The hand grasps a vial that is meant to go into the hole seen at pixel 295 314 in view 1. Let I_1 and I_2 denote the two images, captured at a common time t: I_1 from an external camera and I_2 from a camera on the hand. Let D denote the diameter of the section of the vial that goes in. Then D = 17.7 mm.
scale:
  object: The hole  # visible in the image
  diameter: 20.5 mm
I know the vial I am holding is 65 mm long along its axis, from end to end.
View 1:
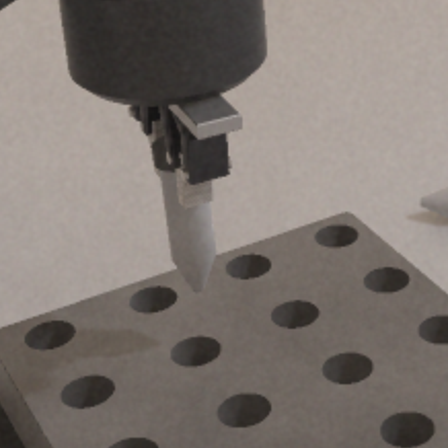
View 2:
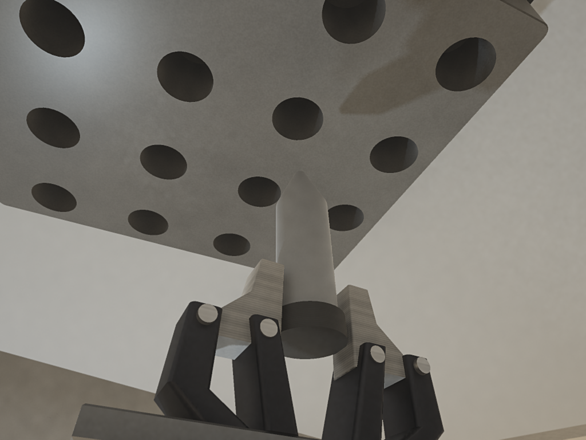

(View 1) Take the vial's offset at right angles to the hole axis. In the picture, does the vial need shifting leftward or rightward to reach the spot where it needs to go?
It needs shifting rightward.
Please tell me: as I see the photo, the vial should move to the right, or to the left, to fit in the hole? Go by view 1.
To the right
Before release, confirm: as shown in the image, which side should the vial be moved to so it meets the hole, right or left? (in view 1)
Right
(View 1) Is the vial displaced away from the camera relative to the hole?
No
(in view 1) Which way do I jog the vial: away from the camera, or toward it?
away
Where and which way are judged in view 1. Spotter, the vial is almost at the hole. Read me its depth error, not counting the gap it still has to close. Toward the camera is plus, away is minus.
+12.1 mm
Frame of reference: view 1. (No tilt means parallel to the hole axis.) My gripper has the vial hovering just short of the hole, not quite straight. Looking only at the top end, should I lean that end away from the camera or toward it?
Toward the camera.
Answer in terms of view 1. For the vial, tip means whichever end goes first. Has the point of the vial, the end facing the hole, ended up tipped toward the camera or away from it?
Toward the camera
